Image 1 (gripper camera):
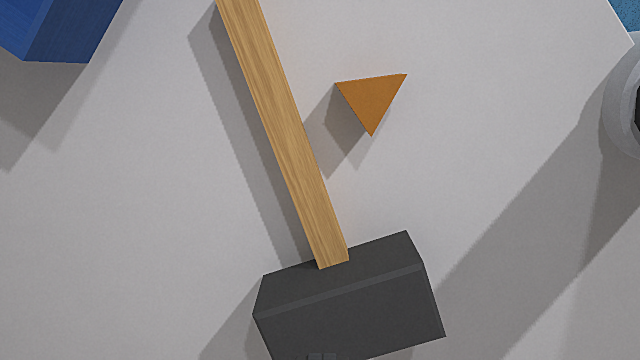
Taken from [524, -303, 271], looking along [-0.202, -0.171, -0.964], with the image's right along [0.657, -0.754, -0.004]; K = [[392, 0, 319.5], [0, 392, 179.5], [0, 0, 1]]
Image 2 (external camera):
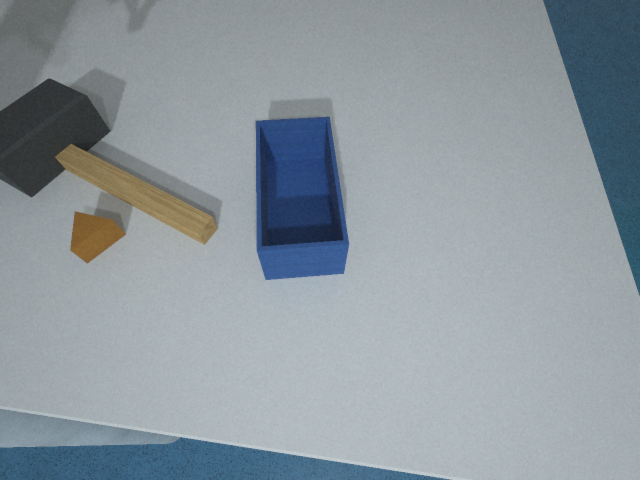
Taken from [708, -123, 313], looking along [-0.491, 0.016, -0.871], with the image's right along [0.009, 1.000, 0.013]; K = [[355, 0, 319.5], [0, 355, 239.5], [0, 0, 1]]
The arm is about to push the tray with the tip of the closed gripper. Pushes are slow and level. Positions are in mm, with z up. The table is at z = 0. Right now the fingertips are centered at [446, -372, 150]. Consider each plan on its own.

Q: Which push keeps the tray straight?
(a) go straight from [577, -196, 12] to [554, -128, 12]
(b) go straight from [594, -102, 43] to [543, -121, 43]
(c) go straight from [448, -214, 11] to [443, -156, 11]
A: (b)

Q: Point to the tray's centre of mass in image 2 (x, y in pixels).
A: [299, 199]
